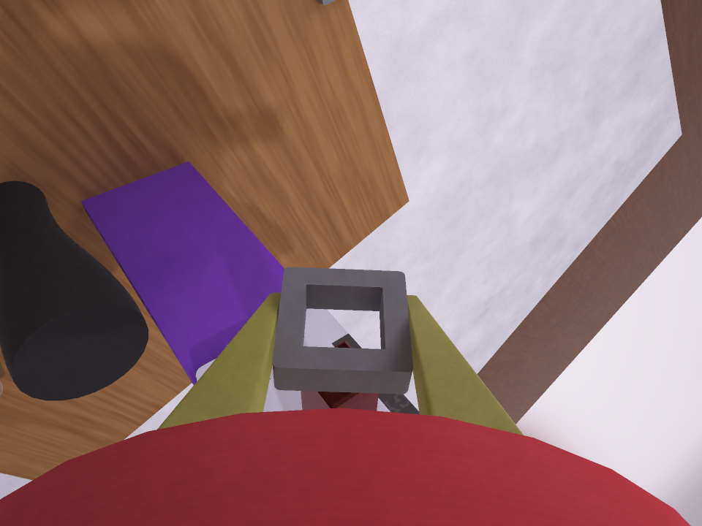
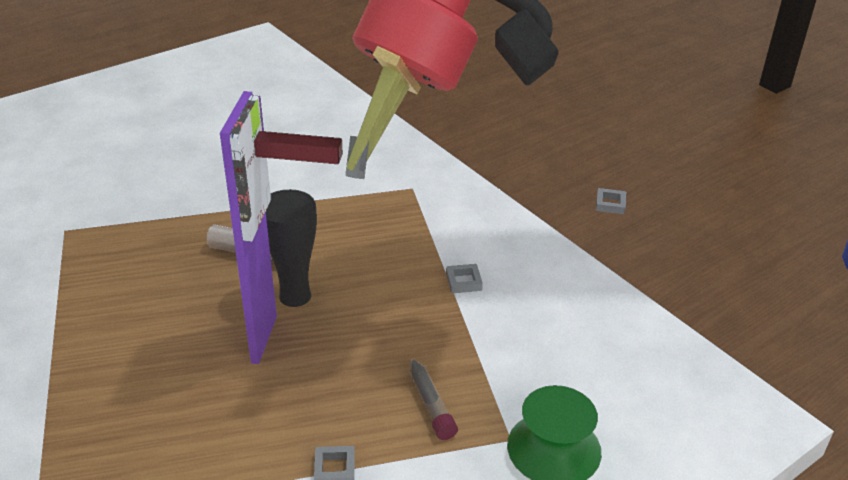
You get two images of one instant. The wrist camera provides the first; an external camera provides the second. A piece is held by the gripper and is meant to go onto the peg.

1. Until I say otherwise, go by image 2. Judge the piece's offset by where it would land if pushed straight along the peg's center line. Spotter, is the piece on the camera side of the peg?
Yes

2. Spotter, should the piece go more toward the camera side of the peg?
No

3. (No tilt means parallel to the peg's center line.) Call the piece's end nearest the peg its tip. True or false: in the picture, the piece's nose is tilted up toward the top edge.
True

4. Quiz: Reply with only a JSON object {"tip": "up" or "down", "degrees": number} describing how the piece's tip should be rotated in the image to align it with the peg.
{"tip": "down", "degrees": 2}

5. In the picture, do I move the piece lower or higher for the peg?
Move it higher in the picture.

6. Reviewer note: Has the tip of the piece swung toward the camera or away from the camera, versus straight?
The tip has swung 2° away from the camera.

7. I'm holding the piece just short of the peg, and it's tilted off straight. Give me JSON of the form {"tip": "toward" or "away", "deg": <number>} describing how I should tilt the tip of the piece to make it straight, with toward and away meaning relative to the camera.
{"tip": "toward", "deg": 2}
